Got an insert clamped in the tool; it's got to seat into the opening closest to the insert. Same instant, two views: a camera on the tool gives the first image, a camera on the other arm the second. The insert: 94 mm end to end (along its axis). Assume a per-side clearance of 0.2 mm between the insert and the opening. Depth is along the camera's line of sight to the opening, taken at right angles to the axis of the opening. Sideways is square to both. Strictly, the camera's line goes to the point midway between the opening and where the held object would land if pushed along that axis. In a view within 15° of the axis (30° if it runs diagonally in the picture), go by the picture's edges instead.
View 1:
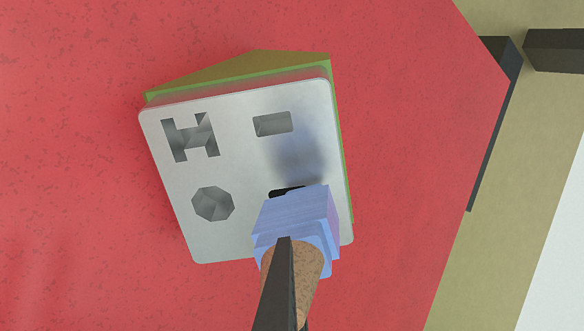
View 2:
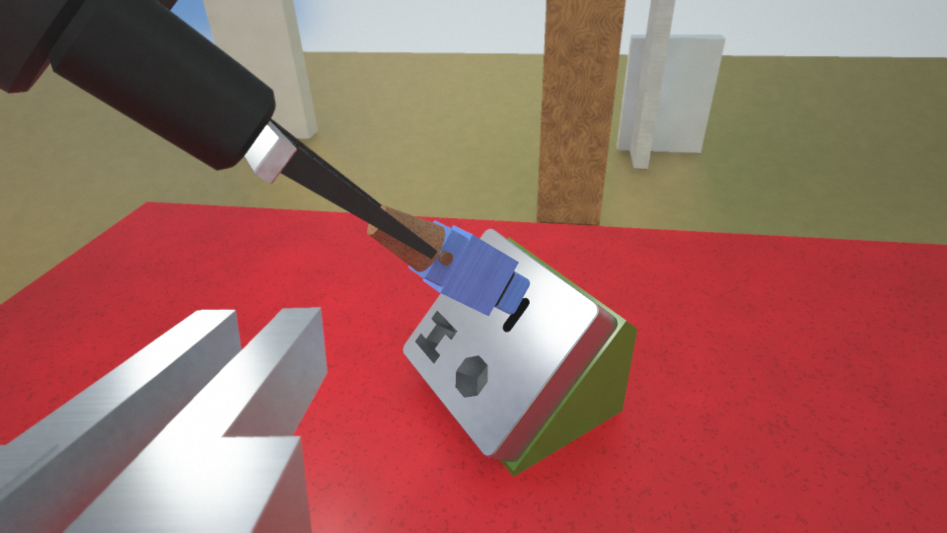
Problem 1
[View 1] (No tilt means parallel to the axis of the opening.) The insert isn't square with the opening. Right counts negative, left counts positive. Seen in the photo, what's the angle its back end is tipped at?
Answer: 4°
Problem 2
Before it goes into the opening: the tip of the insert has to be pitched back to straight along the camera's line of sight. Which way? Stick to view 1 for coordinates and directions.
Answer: Toward the lens
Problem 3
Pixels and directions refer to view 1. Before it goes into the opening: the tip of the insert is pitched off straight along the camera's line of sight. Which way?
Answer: Away from the lens
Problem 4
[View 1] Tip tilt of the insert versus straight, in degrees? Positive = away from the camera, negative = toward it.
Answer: +7°
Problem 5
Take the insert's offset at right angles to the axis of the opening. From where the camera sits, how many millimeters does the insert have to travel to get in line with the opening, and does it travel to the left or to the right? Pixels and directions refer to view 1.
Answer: 8 mm, to the left
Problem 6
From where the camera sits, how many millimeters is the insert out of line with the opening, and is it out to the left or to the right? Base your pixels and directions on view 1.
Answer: 8 mm, to the right
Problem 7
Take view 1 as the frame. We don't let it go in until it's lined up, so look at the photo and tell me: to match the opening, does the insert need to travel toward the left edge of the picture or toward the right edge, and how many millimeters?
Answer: Toward the left edge, 8 mm
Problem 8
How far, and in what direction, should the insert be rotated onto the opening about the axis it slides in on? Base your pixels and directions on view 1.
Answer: 7 degrees clockwise
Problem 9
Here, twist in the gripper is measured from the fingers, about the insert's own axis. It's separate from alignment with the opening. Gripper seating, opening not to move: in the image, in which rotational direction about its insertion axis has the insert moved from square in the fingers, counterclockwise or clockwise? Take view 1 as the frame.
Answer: Counterclockwise
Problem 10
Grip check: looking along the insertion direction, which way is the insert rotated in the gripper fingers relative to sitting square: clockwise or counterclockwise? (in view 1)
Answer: Counterclockwise
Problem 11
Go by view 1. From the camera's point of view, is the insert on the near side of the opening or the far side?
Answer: The near side.
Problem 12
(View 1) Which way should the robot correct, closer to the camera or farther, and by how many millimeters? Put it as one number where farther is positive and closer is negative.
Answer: +4 mm
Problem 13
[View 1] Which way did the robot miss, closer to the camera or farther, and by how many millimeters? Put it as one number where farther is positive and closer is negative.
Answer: -4 mm
